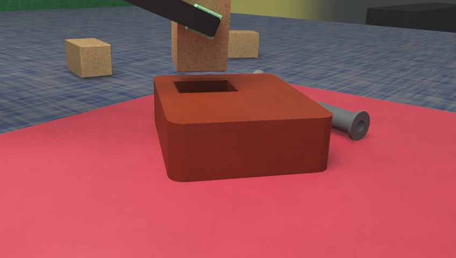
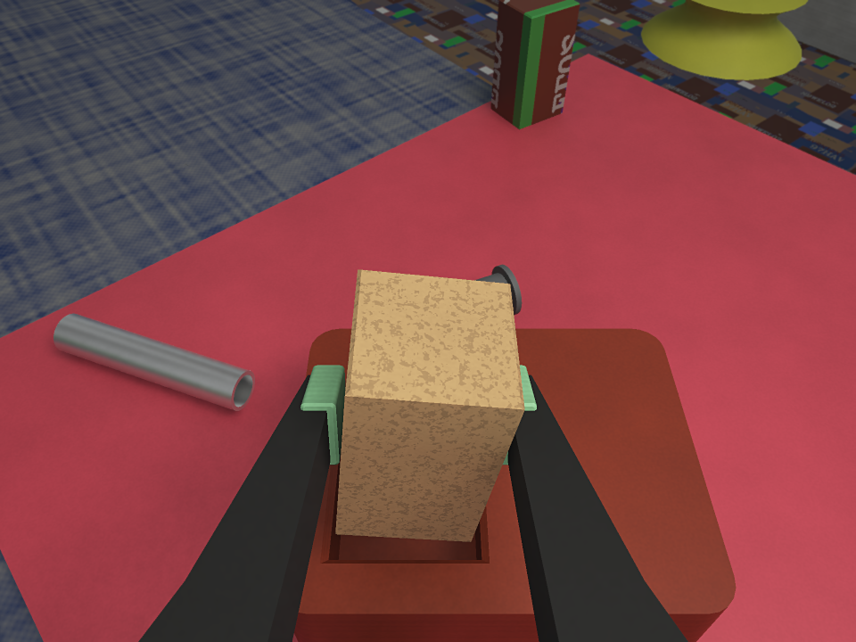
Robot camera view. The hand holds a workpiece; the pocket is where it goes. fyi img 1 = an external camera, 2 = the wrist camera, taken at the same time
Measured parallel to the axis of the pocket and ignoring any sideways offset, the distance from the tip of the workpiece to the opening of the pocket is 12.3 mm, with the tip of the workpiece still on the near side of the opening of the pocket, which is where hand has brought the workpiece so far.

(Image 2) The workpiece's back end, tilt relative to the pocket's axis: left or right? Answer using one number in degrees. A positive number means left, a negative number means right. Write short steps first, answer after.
Tip at [405, 478]
30 mm back along its center line: [421, 400]
If it were straight, that would be at [401, 399]
The difference has a component of 20.5 px right
At about 5.27 px/mm, that's 20.5 / 5.27 = 3.9 mm
Its back end leans asin(3.9 / 30) = 7° that way, so its tip points left
Answer: -7

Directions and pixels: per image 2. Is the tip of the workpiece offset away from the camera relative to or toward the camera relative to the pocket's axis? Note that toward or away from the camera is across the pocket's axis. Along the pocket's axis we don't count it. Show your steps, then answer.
Image 2: tip at [405, 478], pocket at [406, 487]
Image 1: tip at [198, 64], pocket at [205, 84]
Let g be the gap along the axis, d the offset away from image 2's camera, and s the offset to the right in image 2
s ≈ -0.3 mm
In image 2 it looks 1.8 mm out along the axis: 0.48 g + 0.88 d = 1.8
In image 1 it looks 11.8 mm out along the axis: 0.97 g + 0.06 d - 0.22 s = 11.8
Solving: g = 12.4 mm, d = -4.7 mm
Answer: Toward

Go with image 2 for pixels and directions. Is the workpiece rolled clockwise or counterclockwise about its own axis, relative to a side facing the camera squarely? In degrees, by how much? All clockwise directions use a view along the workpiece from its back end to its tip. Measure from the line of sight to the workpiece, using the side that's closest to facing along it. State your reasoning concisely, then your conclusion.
Across its tip, its midline runs from [344, 474] to [464, 482]
Square to the camera, that would run from [346, 466] to [464, 491]
So it's rolled about 9° counterclockwise
Answer: 9° counterclockwise
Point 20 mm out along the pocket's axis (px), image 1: [206, 51]
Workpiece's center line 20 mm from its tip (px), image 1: [199, 30]
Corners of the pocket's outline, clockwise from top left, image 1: [173, 78], [227, 77], [240, 90], [180, 92]
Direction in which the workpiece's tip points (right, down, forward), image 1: [-0.06, 0.89, 0.44]
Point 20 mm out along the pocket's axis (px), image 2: [404, 441]
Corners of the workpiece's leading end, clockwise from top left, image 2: [349, 423], [462, 432], [466, 540], [339, 532]
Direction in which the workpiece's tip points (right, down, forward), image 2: [-0.13, 0.67, 0.73]
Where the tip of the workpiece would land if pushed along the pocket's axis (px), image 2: [406, 505]
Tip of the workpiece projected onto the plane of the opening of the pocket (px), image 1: [198, 84]
